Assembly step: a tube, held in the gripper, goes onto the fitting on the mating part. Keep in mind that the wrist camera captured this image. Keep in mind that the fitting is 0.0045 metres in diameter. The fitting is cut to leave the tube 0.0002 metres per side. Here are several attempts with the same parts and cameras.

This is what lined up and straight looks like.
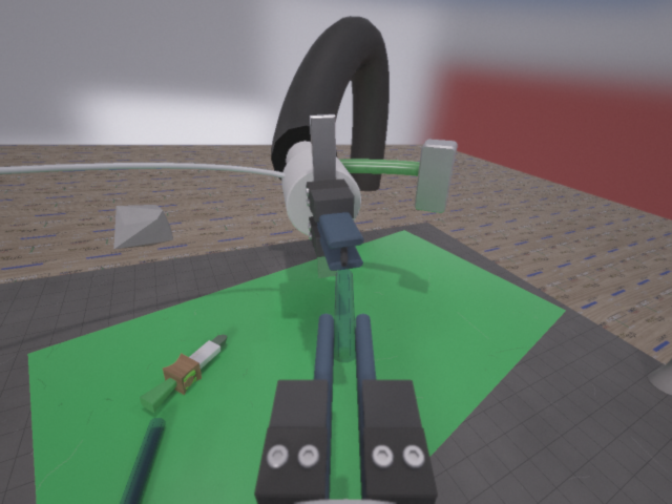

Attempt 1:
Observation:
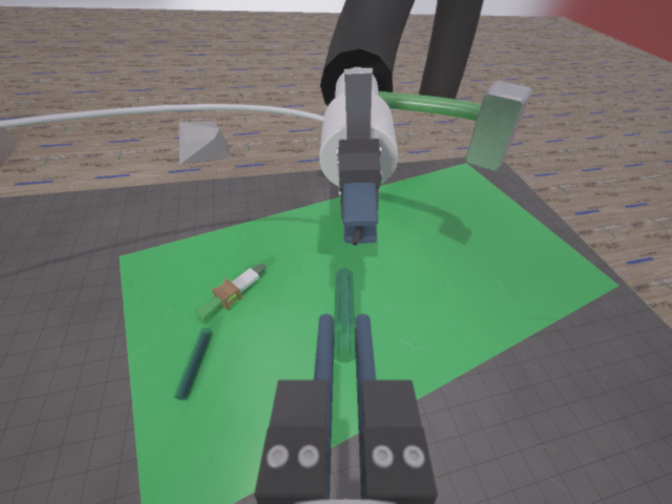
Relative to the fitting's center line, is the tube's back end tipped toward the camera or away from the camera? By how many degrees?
21° toward
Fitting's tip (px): (354, 243)
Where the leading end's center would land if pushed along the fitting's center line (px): (354, 240)

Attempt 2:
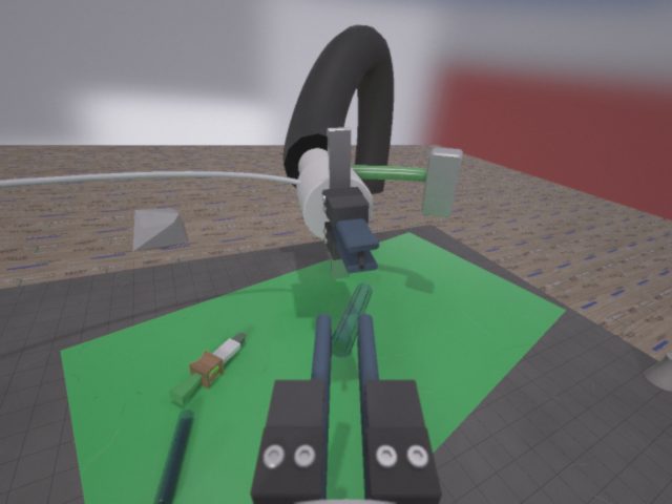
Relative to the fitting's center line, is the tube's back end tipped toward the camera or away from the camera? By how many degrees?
15° toward
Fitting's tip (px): (361, 267)
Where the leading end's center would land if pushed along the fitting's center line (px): (361, 264)

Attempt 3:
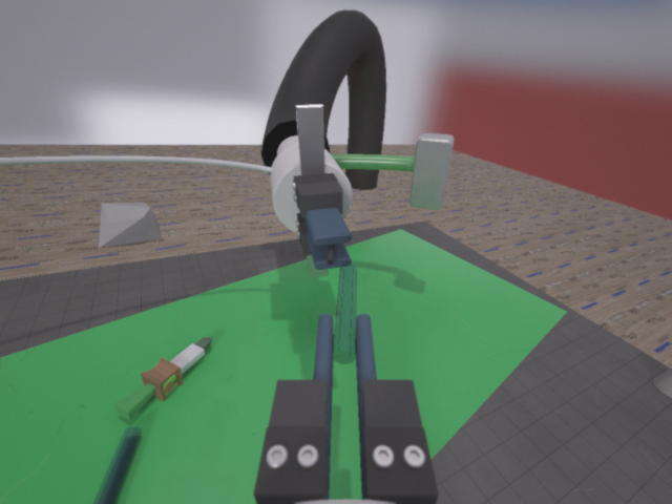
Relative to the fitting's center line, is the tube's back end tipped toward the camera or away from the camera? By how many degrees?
6° away
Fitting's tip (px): (330, 262)
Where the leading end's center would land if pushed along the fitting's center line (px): (348, 269)

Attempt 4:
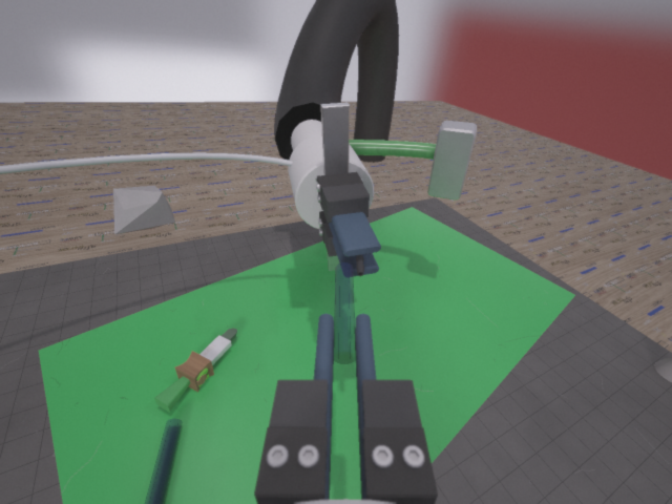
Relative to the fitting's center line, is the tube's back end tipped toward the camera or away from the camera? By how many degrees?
0°
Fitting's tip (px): (360, 274)
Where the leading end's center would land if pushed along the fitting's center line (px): (344, 268)

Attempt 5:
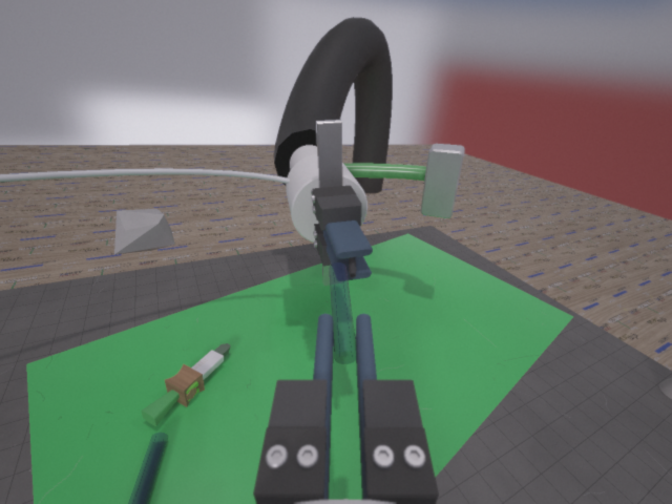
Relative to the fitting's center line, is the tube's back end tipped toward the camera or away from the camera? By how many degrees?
7° away
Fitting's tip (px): (352, 275)
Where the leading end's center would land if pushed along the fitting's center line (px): (337, 265)

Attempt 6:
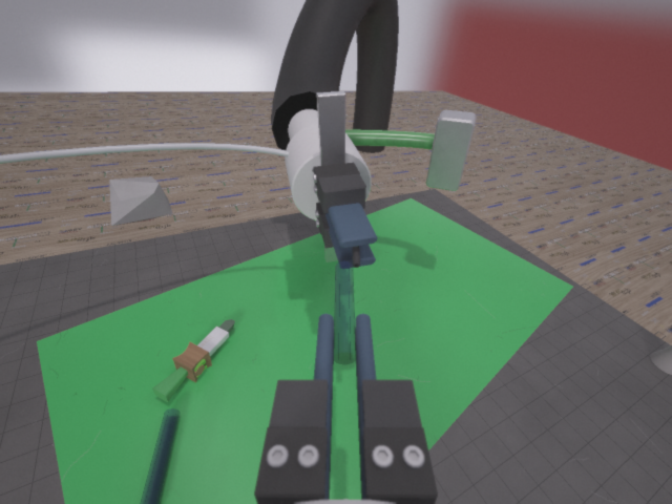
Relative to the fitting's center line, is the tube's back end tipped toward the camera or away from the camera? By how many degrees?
0°
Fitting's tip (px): (356, 265)
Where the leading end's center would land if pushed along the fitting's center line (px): (344, 263)

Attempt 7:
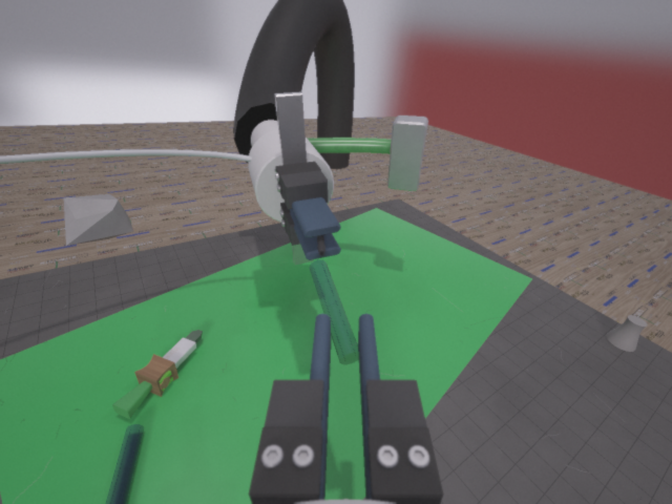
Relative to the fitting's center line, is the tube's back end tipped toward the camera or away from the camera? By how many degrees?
8° away
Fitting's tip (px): (321, 253)
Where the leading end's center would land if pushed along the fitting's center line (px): (317, 253)
